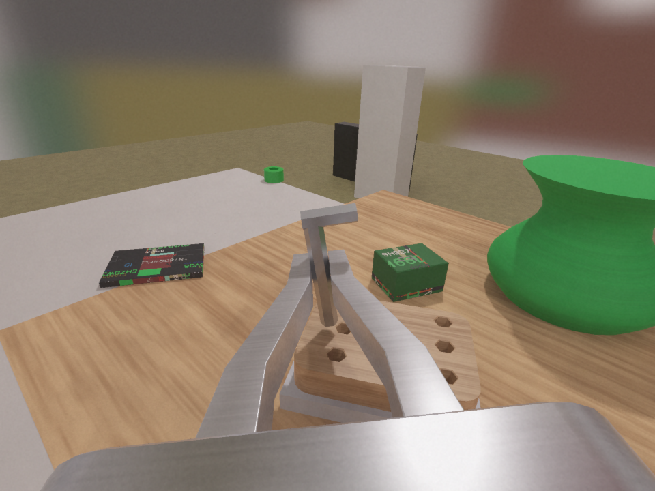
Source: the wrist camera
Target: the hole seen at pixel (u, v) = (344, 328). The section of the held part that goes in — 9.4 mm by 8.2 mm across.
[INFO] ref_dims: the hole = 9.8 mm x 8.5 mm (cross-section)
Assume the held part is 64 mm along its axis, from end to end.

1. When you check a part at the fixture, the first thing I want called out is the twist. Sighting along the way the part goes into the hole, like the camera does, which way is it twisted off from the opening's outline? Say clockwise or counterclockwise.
counterclockwise
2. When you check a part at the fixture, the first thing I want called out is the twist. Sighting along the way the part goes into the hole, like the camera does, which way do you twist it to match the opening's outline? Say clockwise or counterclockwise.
clockwise
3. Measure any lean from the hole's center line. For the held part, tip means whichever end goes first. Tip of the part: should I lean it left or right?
Left.
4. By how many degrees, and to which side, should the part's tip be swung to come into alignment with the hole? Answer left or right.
9.9 degrees, left
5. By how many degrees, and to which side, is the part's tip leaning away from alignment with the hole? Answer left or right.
9.9 degrees, right
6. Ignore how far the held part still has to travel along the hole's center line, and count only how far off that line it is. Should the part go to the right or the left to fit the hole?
It should go to the right.
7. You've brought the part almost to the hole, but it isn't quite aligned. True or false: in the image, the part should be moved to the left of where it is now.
False
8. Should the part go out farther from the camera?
Yes
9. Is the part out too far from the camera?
No
